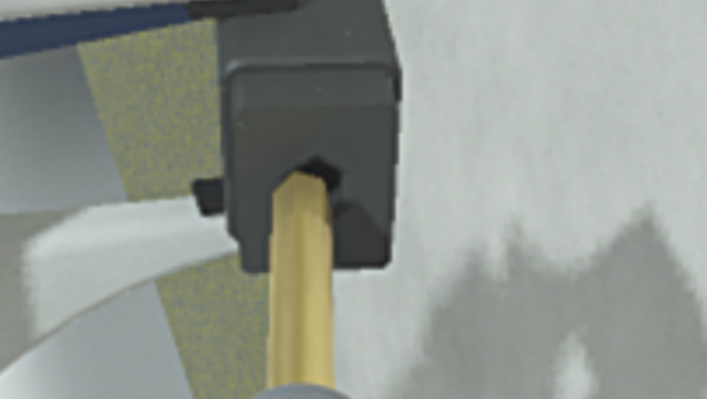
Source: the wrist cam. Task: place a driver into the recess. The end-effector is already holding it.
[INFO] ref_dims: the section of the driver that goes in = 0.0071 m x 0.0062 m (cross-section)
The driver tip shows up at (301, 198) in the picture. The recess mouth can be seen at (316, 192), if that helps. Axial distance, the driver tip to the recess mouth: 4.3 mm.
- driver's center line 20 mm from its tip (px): (301, 287)
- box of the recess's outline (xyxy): [289, 163, 344, 221]
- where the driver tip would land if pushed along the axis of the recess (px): (299, 181)
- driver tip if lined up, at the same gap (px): (319, 209)
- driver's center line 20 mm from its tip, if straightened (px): (313, 284)
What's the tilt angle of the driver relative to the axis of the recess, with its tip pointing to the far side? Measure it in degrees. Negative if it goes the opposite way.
0
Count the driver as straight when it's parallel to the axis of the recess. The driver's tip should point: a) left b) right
a
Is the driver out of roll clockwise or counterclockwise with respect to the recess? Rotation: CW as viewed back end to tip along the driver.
counterclockwise
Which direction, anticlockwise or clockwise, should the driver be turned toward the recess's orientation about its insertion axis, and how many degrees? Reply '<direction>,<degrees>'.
clockwise,15
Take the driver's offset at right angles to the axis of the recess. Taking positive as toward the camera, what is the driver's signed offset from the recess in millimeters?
+1.8 mm
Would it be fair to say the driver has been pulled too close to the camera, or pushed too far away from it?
pulled
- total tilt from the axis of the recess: 4 degrees
